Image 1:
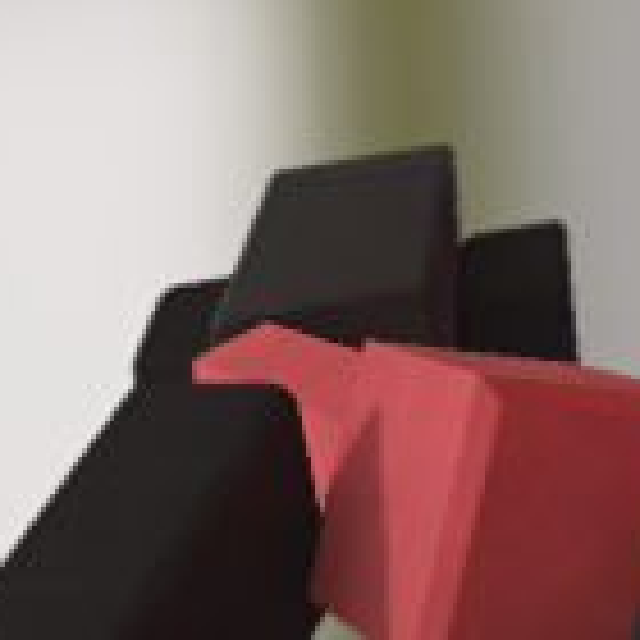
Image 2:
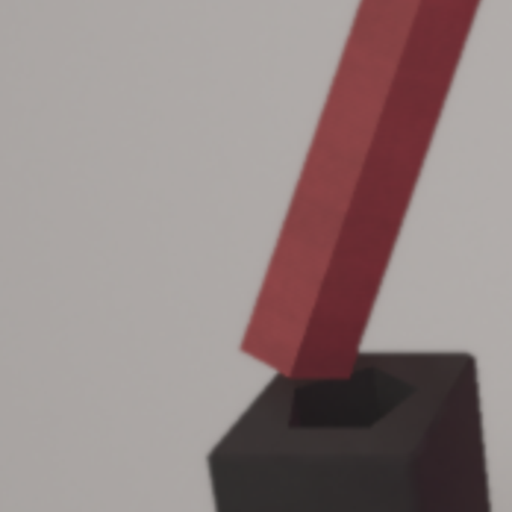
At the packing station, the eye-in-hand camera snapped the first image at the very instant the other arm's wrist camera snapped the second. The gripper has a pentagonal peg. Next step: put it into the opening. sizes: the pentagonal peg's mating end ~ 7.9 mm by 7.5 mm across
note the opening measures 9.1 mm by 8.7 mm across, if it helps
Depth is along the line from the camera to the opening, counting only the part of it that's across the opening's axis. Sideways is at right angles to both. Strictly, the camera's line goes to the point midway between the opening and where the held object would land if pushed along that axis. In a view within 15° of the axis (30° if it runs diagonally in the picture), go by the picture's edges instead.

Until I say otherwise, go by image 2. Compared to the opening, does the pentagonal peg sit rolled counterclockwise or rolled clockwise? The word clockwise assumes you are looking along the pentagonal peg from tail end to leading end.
Clockwise
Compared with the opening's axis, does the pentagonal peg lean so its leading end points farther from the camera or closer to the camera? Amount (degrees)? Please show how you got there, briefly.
If it were straight, the pentagonal peg would be seen about 64° from end-on
It's seen about 70° from end-on
Its tail end leans 70 - 64 = 6° farther from the camera, so its leading end points closer to the camera
Answer: 6 degrees closer
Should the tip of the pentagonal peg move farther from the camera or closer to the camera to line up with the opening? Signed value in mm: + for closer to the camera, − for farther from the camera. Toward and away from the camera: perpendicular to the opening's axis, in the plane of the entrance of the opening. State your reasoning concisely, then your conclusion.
Image 2: leading end at (297, 358), opening at (349, 399)
Image 1: leading end at (248, 385), opening at (331, 403)
Let g be the gap along the axis, d the offset away from image 2's camera, and s the offset to the right in image 2
s ≈ -3.1 mm
In image 2 it looks 3.7 mm out along the axis: 0.88 g + 0.47 d + 0.01 s = 3.7
In image 1 it looks -0.6 mm out along the axis: 0.42 g - 0.67 d - 0.62 s = -0.6
Solving: g = 1.7 mm, d = 4.8 mm
Answer: 4.8
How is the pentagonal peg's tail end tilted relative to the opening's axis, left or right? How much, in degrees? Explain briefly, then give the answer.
Leading end at (297, 358)
20 mm back along its center line: (385, 103)
If it were straight, that would be at (260, 100)
The difference has a component of 124.2 px right
At about 15.04 px/mm, that's 124.2 / 15.04 = 8.3 mm
Its tail end leans asin(8.3 / 20) = 25° that way, so its leading end points left
Answer: 25 degrees right
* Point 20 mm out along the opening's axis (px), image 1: (296, 548)
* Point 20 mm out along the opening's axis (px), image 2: (315, 137)
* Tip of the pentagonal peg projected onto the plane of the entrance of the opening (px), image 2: (299, 377)
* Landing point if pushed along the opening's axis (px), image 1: (252, 375)
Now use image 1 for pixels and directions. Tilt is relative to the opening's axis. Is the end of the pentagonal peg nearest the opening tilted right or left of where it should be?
left
